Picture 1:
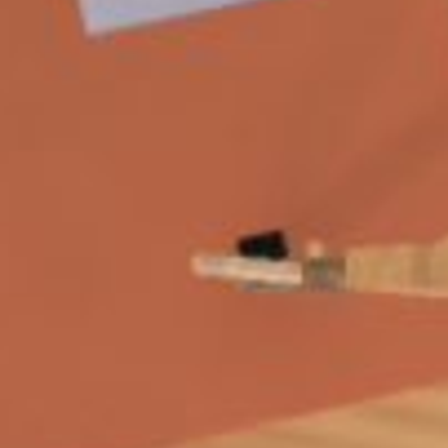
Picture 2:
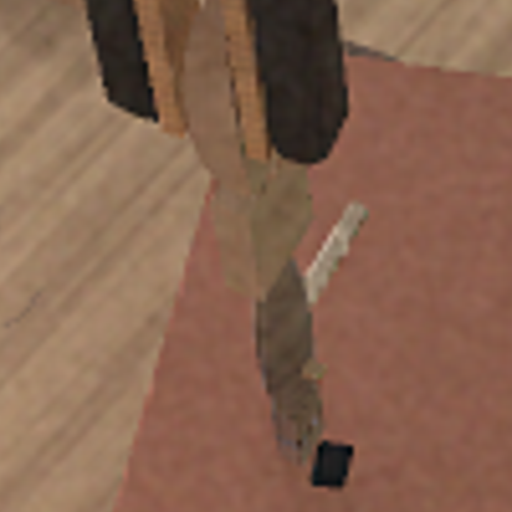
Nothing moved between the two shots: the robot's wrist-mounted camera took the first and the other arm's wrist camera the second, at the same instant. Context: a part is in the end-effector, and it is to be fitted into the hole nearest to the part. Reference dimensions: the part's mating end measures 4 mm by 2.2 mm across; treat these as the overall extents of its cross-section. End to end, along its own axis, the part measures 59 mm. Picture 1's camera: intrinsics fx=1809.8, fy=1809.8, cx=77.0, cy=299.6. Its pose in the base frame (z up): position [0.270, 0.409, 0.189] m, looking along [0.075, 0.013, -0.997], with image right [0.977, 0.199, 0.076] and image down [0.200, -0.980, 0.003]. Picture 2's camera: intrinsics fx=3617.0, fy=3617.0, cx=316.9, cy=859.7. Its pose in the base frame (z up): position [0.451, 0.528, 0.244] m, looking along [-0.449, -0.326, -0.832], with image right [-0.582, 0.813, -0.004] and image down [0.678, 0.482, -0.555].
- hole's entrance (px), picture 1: [262, 248]
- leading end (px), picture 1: [255, 279]
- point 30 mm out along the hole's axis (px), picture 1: [331, 239]
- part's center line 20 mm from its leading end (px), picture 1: [346, 275]
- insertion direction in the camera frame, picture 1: [-0.08, 0.00, 1.00]
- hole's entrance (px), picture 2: [331, 464]
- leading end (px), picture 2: [302, 442]
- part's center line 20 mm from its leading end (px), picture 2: [280, 312]
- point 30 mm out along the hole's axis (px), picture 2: [331, 200]
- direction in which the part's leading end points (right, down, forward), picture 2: [0.08, 0.38, 0.92]
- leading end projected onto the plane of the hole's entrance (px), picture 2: [302, 447]
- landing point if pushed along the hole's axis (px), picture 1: [254, 279]

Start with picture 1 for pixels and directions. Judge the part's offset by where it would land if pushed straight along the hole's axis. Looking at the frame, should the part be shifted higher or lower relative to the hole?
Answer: Higher

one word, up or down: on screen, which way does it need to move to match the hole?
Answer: up

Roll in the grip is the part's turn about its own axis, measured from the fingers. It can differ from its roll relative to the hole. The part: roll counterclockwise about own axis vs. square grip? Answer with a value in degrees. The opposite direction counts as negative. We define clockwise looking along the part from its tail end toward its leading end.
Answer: -7

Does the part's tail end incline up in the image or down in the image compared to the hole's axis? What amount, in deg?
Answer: 1° up

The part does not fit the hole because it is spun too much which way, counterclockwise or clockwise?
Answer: clockwise

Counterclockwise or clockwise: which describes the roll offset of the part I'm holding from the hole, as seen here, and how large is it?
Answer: Clockwise, 18°.

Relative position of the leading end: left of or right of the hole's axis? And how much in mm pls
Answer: 1 mm left

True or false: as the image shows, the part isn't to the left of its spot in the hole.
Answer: False

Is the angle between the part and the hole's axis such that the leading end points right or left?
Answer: left

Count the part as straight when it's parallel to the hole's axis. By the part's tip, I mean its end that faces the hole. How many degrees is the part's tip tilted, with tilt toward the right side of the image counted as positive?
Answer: -12°

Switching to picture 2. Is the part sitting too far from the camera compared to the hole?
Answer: Yes

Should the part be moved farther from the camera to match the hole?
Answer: No
